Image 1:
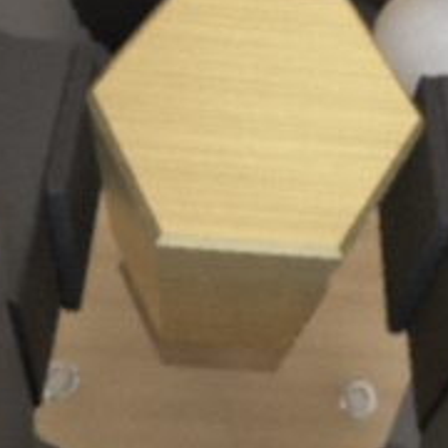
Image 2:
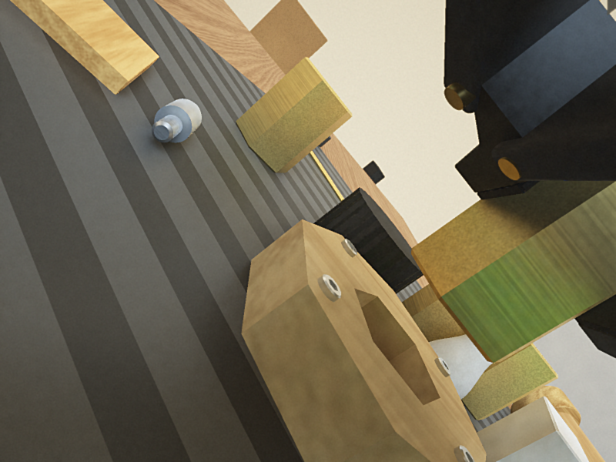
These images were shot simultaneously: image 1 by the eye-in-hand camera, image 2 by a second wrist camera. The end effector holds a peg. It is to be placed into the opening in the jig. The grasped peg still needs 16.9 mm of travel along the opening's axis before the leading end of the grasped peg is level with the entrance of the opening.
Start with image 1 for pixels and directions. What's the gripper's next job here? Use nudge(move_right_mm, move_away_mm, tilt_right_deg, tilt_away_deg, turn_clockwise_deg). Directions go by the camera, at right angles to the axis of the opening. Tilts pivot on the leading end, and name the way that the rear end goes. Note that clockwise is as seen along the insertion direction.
nudge(0.0, 0.0, 0, 0, 0)
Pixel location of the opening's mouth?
(225, 274)
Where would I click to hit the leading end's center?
(231, 242)
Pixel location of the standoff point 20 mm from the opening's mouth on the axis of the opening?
(233, 235)
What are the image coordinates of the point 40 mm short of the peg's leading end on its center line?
(254, 123)
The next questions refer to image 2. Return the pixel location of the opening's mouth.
(397, 343)
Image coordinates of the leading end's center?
(452, 307)
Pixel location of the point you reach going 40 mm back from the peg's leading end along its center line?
(605, 208)
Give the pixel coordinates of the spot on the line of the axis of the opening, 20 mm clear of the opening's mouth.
(463, 300)
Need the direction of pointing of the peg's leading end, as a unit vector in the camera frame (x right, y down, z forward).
[-0.76, 0.60, 0.25]
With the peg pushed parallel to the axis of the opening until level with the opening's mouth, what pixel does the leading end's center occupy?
(397, 342)
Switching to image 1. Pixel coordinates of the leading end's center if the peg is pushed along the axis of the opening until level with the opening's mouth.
(225, 274)
